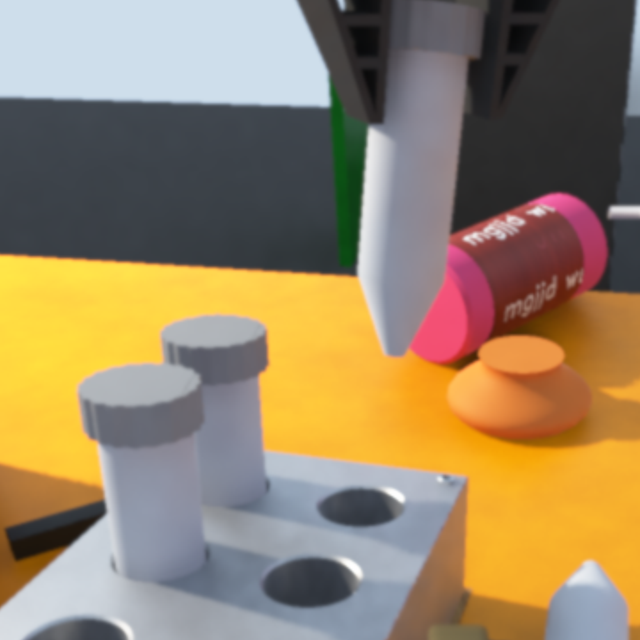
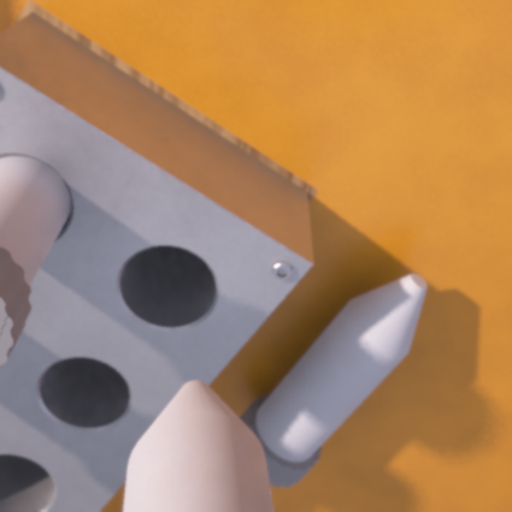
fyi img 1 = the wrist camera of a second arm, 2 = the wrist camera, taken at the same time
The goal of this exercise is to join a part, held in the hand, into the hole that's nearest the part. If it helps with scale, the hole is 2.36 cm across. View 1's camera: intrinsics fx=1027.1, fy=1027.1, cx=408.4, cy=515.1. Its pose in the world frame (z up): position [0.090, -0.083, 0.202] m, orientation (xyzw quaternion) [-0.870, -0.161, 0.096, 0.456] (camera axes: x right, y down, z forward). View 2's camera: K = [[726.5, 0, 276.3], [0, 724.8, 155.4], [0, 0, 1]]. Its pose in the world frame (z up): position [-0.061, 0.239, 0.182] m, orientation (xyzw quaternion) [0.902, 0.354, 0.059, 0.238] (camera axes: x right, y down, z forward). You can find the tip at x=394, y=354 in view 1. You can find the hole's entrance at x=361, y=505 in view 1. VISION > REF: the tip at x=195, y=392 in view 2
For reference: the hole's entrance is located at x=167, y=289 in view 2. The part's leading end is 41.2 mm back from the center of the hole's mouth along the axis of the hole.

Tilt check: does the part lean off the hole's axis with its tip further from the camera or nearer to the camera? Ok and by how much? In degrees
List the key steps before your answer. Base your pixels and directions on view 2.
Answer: If it were straight, the part would be seen about 42° from end-on
It's seen about 36° from end-on
Its rear end leans 42 - 36 = 6° nearer to the camera, so its tip points further from the camera
=> Further, 6°
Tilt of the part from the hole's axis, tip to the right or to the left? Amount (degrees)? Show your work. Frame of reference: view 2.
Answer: Tip at x=195, y=392
20 mm back along its center line: x=197, y=468
If it were straight, that would be at x=182, y=477
The difference has a component of 12.5 px to the right
At about 6.1 px/mm, that's 12.5 / 6.1 = 2.0 mm
Its rear end leans asin(2.0 / 20) = 6° that way, so its tip points to the left
=> Left, 6°
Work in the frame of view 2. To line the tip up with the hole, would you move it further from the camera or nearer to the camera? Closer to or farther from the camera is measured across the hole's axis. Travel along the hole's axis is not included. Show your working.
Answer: View 2: tip at x=195, y=392, hole at x=167, y=289
View 1: tip at x=394, y=354, hole at x=361, y=505
Let g be the gap along the axis, d the offset away from view 2's camera, and s the offset to the right in view 2
s ≈ 10.0 mm
In view 2 it looks 17.6 mm out along the axis: 0.57 g + 0.82 d - 0.04 s = 17.6
In view 1 it looks 39.9 mm out along the axis: 0.88 g - 0.47 d + 0.05 s = 39.9
Solving: g = 41.2 mm, d = -6.7 mm
=> Further
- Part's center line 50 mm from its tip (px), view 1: x=412, y=156
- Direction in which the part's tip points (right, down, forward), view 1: [-0.09, 0.93, 0.37]
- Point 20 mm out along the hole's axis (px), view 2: x=155, y=340
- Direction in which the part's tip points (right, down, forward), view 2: [-0.12, -0.31, 0.94]
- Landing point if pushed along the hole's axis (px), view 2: x=212, y=274
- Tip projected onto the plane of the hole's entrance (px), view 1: x=393, y=492
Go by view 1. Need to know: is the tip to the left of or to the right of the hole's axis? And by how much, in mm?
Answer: Right, 9.2 mm
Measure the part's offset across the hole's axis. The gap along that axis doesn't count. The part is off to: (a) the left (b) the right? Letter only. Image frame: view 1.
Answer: b
